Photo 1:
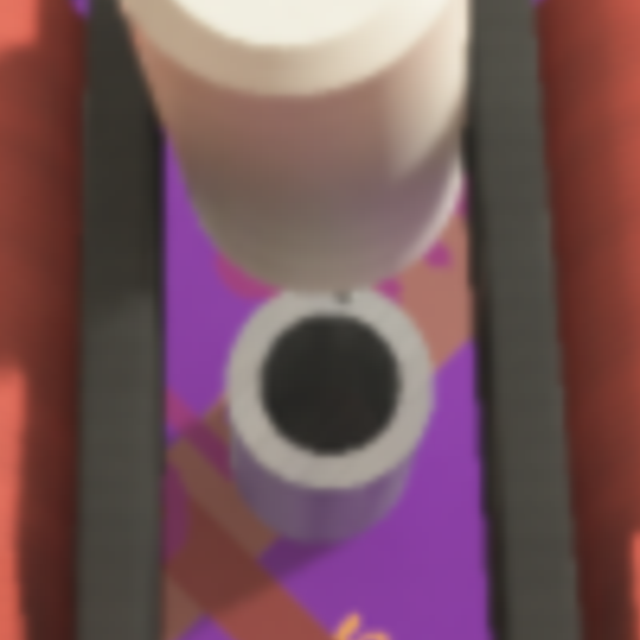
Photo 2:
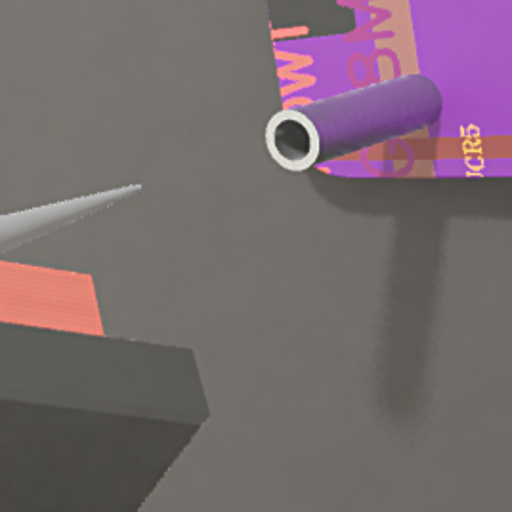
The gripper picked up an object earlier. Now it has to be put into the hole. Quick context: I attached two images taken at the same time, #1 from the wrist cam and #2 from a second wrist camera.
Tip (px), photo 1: (343, 289)
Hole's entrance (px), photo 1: (330, 384)
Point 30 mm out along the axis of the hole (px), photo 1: (342, 299)
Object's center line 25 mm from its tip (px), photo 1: (327, 186)
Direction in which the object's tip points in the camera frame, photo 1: [0.02, 0.30, 0.95]
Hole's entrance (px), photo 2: (292, 140)
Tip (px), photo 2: (138, 188)
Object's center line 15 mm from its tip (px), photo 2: (53, 216)
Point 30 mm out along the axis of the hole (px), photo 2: (151, 184)
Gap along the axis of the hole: 32.4 mm
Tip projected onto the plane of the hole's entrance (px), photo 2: (291, 139)
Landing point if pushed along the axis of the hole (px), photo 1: (330, 382)
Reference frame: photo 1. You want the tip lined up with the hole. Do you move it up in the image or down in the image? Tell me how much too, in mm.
0.1 mm down
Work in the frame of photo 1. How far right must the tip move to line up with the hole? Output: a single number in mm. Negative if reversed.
0.0
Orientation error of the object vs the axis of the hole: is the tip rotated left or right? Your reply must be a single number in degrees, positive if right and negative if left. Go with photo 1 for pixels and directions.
2
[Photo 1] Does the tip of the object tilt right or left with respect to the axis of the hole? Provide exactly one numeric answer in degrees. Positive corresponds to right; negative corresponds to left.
2
